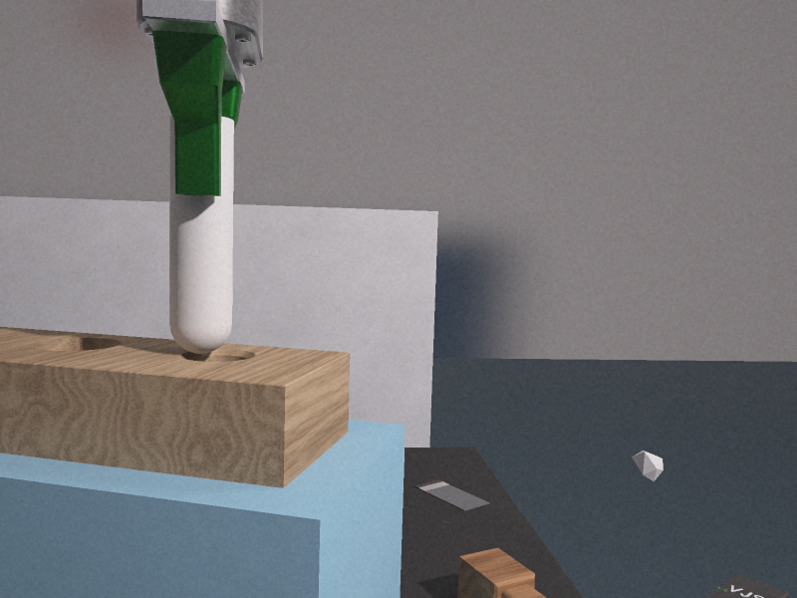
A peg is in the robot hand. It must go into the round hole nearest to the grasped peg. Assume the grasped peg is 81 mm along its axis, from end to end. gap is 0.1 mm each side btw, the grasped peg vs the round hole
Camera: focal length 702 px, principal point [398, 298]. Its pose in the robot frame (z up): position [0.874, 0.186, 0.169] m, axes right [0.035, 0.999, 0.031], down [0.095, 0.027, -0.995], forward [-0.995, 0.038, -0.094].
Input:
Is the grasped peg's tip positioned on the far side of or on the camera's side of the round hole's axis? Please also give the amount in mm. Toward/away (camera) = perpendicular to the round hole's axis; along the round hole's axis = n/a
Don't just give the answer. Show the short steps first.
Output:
Tip at [201, 352], round hole at [218, 355]
Gap along the axis ≈ 0.2 mm
Pushed straight in, it lands at [201, 353]
Its miss has a component of 2.1 px away from the camera
Scale that way ≈ 0.5 px/mm
Offset = 2.1 / 0.5 = 4.2 mm
=> 4.2 mm to the far side

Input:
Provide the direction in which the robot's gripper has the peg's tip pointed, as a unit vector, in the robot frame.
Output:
[0.01, 0.00, -1.00]

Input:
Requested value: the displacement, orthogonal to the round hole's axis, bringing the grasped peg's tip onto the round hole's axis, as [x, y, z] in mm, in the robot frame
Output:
[2.8, 6.6, 0.0]

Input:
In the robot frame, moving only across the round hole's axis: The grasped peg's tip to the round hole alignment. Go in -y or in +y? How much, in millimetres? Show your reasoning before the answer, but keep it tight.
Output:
Move right ≈ 5.8 mm, along [-0.22, 0.97, 0.00]
Move away from the camera ≈ -4.2 mm, along [-0.97, -0.22, 0.00]
y: 5.8 × 0.97 + -4.2 × -0.22 = 6.6 mm
=> 6.6 mm +y

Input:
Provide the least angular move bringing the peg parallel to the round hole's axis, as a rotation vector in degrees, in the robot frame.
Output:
[0, 1, 0]
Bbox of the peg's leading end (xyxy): [194, 351, 207, 353]
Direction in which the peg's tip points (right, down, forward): [-0.03, 1.00, 0.08]
